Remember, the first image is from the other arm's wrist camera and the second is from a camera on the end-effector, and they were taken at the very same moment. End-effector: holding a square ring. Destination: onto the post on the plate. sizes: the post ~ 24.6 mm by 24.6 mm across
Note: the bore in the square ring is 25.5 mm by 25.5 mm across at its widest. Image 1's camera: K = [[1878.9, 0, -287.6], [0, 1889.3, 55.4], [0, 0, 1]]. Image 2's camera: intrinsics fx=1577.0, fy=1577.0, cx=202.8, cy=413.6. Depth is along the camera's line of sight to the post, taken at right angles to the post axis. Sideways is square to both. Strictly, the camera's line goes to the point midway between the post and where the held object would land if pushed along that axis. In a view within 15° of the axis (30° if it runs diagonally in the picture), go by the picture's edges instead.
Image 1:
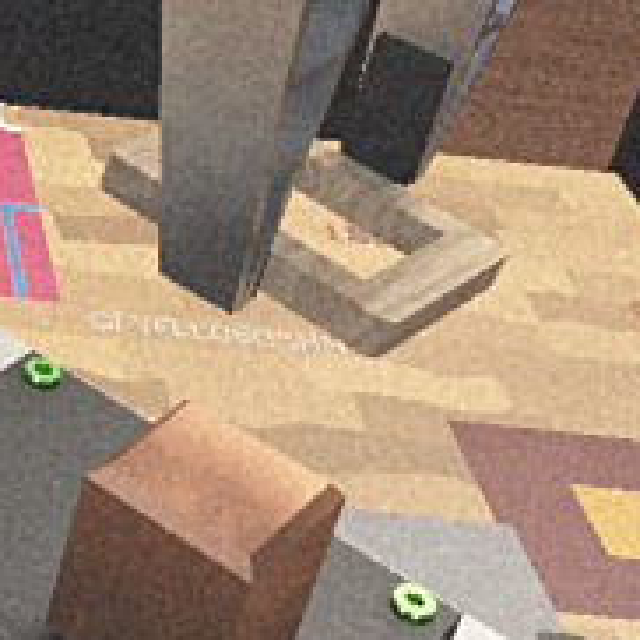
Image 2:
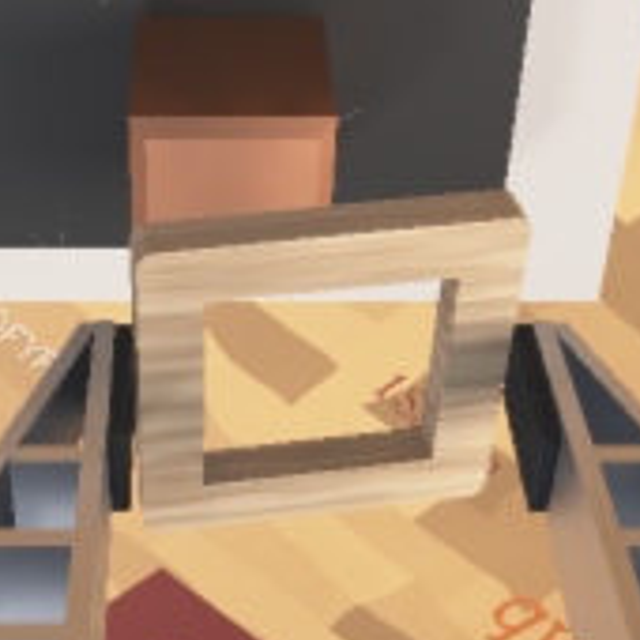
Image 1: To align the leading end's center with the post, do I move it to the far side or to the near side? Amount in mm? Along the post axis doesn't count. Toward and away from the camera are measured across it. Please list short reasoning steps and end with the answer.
Image 1: leading end at (297, 236), post at (219, 473)
Image 2: leading end at (315, 353), post at (231, 213)
Let g be the gap along the axis, d the offset away from image 1's camera, and s the offset to the right in image 1
s ≈ 0.3 mm
In image 1 it looks 30.7 mm out along the axis: 0.8 g + 0.6 d = 30.7
In image 2 it looks 8.5 mm across the axis (right is positive): 0.95 d + 0.31 s = 8.5
Solving: g = 31.7 mm, d = 8.8 mm
Answer: 8.8 mm to the near side
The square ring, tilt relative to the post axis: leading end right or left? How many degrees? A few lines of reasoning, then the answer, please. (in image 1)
Leading end at (297, 236)
10 mm back along its center line: (330, 168)
If it were straight, that would be at (318, 168)
The difference has a component of 10.7 px right
At about 8.61 px/mm, that's 10.7 / 8.61 = 1.2 mm
Its back end leans asin(1.2 / 10) = 7° that way, so its leading end points left
Answer: 7 degrees left
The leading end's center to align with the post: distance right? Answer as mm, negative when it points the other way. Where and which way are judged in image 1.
-0.3
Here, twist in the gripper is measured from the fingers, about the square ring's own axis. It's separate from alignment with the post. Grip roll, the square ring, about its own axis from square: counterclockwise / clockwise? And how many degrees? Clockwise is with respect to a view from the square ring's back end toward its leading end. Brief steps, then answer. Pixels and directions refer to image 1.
Across its leading end, its midline runs from (168, 158) to (438, 322)
Square in the fingers, that would run from (167, 158) to (438, 321)
So it's rolled about 0°
Answer: 0 degrees
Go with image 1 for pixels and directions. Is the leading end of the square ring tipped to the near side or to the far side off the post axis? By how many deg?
7 degrees to the near side
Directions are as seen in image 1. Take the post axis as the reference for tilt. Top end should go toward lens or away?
toward
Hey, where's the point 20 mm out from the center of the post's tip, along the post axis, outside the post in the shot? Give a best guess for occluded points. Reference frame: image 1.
(259, 349)
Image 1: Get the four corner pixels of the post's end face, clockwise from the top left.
(109, 464), (192, 400), (329, 482), (249, 555)
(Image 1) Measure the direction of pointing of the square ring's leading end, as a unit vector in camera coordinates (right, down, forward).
[-0.28, 0.87, 0.40]
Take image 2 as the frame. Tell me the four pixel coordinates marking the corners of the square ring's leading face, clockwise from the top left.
(128, 222), (518, 186), (470, 461), (137, 500)
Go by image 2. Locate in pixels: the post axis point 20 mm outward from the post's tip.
(234, 309)
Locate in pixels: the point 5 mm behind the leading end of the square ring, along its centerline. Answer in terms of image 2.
(325, 385)
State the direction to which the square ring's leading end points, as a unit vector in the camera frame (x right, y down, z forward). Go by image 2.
[-0.16, -0.68, 0.71]
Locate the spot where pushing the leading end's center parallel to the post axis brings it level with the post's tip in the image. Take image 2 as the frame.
(301, 194)
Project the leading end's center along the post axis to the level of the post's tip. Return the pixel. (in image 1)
(234, 436)
